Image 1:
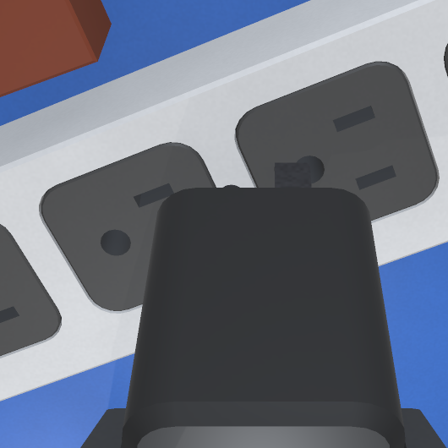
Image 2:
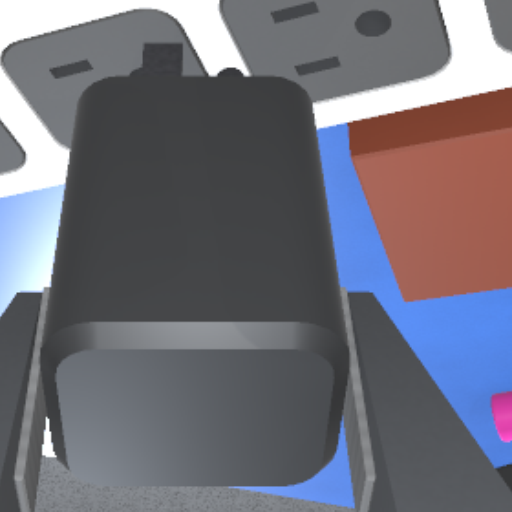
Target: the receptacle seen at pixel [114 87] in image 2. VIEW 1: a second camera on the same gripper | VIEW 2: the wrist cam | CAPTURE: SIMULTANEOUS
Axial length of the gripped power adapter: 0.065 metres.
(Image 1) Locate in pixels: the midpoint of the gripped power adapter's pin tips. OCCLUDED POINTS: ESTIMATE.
(263, 193)
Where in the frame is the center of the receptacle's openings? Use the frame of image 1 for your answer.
(338, 158)
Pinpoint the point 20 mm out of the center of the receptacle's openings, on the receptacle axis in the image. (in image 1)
(353, 209)
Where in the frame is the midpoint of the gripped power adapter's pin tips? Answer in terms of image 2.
(194, 77)
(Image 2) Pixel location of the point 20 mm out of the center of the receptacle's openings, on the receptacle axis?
(101, 178)
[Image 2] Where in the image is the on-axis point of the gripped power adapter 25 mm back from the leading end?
(194, 180)
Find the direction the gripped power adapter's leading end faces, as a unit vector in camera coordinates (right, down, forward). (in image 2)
[0.00, -0.61, 0.79]
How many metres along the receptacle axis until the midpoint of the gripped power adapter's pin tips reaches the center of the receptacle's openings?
0.0024 m
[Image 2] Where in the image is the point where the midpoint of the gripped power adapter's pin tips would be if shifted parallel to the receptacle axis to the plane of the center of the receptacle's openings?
(195, 66)
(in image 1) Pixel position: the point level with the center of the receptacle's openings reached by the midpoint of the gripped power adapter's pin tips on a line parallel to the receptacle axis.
(262, 187)
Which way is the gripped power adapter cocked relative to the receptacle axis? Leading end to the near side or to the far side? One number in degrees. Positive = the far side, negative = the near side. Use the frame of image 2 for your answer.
8.9
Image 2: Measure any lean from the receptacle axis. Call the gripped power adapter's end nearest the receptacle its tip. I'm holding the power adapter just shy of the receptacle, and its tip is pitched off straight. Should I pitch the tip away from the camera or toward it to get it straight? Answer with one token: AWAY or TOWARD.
TOWARD
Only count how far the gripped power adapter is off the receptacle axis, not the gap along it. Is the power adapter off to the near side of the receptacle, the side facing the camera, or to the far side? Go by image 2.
near
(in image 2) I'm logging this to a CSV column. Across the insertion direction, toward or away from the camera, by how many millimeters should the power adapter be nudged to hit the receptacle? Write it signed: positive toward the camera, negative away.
-7.1
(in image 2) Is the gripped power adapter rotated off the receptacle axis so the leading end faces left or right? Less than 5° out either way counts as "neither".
neither
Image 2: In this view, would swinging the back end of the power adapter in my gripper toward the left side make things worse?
No
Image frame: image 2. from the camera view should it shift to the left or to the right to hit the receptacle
to the left
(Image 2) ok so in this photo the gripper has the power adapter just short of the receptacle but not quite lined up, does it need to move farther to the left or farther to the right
farther to the left
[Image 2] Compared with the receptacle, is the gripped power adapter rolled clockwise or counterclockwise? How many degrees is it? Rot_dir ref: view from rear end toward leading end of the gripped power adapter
Clockwise, 21.4°
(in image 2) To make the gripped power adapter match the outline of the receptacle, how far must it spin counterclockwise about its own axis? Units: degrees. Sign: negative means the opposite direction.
21.4
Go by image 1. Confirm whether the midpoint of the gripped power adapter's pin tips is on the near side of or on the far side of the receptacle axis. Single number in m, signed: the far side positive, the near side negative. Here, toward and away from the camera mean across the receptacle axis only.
0.0028
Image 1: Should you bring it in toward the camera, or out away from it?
In toward the camera
